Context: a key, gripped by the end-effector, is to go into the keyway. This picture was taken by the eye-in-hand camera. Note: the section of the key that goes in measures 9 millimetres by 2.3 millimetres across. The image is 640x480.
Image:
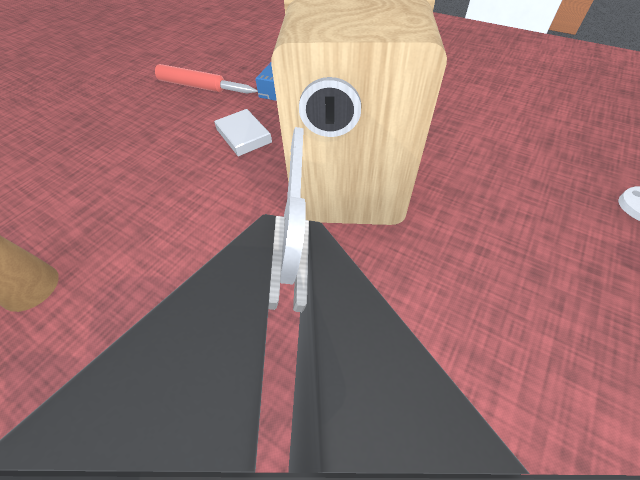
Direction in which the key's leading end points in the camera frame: [0.00, -0.81, 0.59]
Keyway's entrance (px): (329, 110)
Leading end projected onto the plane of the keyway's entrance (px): (300, 113)
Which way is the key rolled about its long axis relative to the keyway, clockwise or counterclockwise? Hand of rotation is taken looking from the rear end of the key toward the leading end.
Clockwise
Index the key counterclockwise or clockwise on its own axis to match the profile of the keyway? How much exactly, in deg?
15° counterclockwise
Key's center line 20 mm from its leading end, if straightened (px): (288, 181)
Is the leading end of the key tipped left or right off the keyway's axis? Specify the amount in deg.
4° left
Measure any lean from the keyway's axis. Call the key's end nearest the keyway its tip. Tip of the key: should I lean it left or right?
Right.
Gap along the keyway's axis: 10.3 mm
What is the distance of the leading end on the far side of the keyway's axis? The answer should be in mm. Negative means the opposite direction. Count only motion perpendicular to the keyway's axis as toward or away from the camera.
2.6
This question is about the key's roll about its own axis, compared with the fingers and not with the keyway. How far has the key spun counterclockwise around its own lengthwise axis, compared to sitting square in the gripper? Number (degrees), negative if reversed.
0
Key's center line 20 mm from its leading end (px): (294, 182)
